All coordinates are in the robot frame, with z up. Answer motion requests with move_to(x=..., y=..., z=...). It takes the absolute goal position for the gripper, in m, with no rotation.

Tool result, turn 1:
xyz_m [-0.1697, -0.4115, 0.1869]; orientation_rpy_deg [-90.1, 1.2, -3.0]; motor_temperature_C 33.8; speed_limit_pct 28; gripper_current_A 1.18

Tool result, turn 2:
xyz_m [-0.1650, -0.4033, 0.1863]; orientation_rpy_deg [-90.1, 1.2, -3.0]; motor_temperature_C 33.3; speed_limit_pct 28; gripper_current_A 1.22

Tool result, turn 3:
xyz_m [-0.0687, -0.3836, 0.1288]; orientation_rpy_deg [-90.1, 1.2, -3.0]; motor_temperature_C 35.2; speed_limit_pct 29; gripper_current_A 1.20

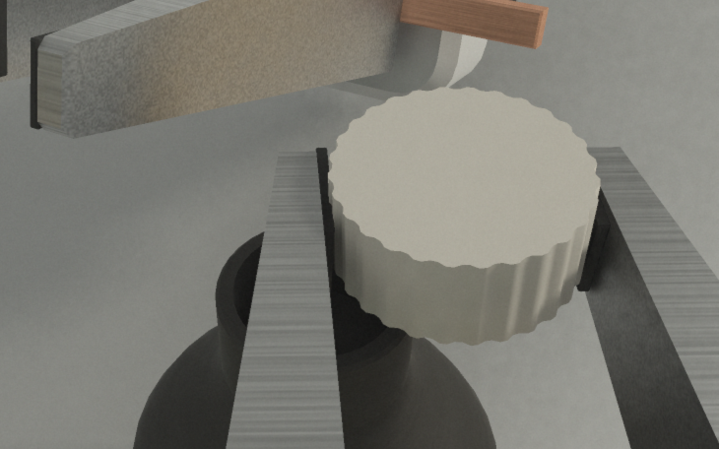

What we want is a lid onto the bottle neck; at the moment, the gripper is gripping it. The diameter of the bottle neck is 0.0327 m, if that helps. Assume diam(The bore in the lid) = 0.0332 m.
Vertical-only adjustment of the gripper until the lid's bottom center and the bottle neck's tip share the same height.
move_to(x=-0.0687, y=-0.3836, z=0.1163)
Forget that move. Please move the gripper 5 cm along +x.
move_to(x=-0.0187, y=-0.3836, z=0.1288)
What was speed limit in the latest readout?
29%
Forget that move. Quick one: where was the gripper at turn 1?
[-0.1697, -0.4115, 0.1869]
